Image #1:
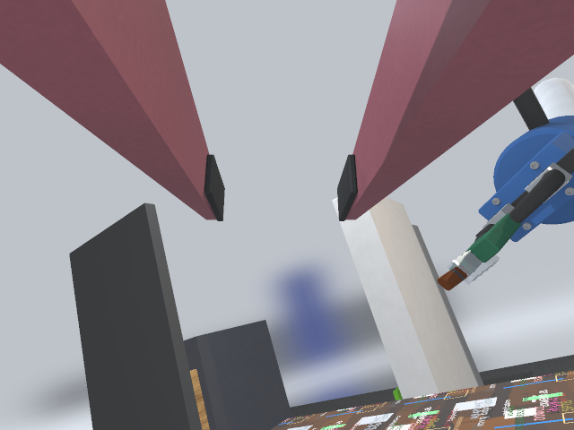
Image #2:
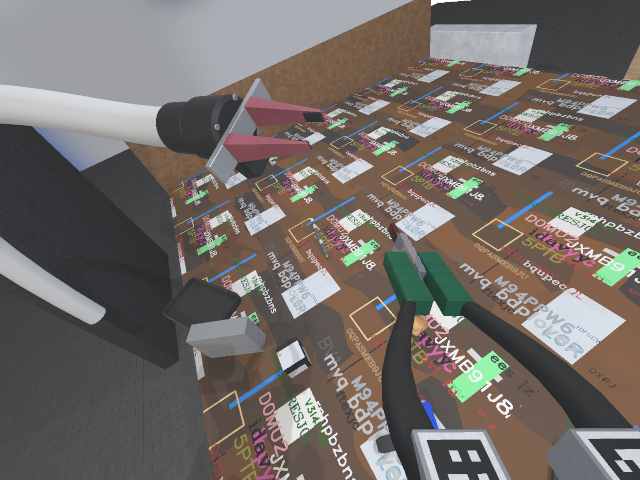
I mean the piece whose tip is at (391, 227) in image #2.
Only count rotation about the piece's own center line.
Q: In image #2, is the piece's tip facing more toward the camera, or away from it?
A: Away
